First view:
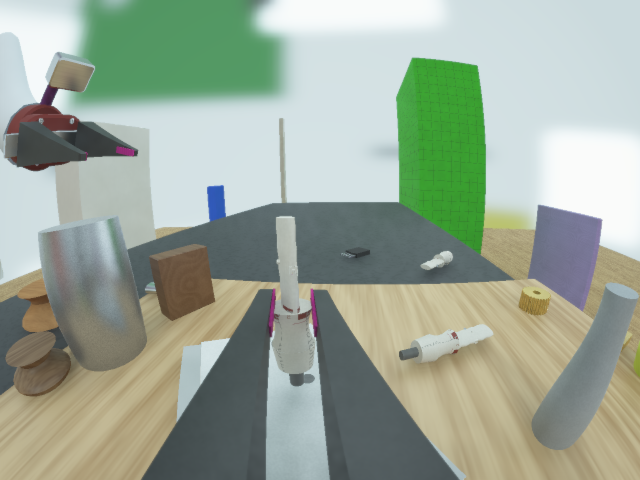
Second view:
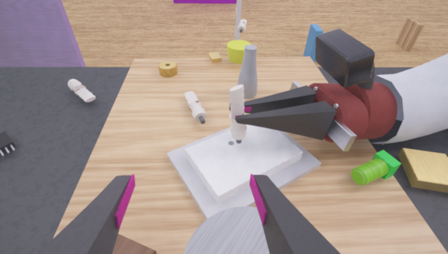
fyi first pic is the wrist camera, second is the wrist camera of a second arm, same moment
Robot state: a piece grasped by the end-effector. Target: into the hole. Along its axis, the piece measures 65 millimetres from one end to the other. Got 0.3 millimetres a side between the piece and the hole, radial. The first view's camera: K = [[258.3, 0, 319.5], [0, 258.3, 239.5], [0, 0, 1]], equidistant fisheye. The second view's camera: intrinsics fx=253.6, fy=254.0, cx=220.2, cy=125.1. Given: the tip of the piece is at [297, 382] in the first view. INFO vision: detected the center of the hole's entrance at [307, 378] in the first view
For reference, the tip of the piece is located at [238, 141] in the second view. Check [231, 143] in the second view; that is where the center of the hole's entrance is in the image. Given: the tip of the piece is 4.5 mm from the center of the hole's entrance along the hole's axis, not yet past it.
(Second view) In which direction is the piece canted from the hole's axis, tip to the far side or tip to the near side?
Far side
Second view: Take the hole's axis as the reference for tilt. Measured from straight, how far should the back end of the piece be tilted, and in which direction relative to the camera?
2.0°, away from the camera
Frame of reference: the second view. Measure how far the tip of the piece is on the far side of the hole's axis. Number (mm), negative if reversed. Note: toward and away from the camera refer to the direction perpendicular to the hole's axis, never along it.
-1.7
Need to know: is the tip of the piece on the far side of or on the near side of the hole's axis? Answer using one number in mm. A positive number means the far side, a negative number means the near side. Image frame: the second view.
-1.7
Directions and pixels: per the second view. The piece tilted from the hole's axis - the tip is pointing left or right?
Right
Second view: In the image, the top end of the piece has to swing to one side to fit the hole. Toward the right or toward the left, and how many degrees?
Toward the right, 4.9°
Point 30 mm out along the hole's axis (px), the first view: [303, 321]
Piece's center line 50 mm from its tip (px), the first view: [287, 262]
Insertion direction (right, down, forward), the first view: [0.03, 0.97, 0.23]
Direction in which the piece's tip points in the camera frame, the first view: [0.04, 0.99, 0.14]
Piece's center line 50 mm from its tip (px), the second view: [237, 102]
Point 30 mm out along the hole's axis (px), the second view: [232, 120]
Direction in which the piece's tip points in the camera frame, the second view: [0.08, 0.74, 0.67]
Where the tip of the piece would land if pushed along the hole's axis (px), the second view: [238, 144]
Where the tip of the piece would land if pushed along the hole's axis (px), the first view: [298, 389]
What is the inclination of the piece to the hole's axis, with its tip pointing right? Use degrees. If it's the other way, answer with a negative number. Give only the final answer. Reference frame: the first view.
0.0
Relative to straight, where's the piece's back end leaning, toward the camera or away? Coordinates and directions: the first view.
It's leaning away from the camera.
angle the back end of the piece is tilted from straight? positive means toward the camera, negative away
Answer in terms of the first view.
-5.3°
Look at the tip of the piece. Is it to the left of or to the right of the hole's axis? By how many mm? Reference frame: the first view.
Left, 4.4 mm
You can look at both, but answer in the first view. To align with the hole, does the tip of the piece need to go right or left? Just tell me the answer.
Right
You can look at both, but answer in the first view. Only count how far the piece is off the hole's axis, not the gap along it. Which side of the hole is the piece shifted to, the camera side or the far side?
The camera side, 6.5 mm.
